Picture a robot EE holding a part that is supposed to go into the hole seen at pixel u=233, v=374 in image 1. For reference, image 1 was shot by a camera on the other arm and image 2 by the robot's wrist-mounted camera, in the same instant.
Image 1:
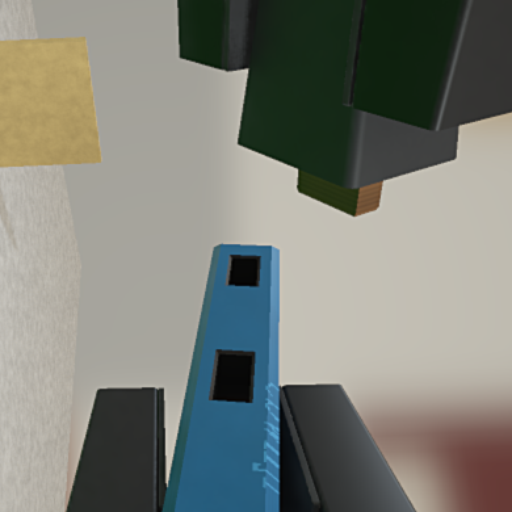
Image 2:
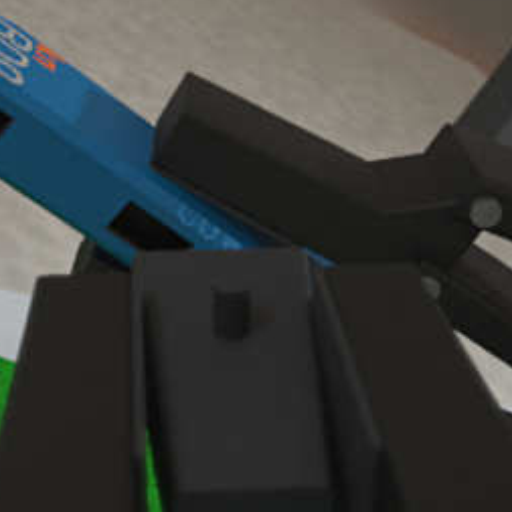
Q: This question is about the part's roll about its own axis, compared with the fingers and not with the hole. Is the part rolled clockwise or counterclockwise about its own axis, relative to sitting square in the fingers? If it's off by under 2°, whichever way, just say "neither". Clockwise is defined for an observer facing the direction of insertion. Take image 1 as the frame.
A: neither
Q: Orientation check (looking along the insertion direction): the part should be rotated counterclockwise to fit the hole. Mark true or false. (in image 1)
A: False
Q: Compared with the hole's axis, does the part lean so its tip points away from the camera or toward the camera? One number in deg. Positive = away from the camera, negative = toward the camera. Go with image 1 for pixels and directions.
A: 0
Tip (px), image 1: (336, 200)
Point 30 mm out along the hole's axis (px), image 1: (240, 176)
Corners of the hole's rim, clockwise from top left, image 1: (218, 351), (252, 353), (249, 400), (212, 398)
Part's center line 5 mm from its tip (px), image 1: (340, 160)
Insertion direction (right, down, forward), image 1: [0.02, 0.84, 0.54]
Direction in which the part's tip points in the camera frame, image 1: [0.02, 0.84, 0.54]
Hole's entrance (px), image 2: (150, 237)
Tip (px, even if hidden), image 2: (214, 283)
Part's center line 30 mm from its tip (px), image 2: (240, 458)
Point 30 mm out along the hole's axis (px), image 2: (155, 361)
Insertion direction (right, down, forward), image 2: [-0.05, -0.45, 0.89]
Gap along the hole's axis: 27.2 mm
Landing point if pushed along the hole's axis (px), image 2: (199, 180)
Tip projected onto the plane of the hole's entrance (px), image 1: (314, 378)
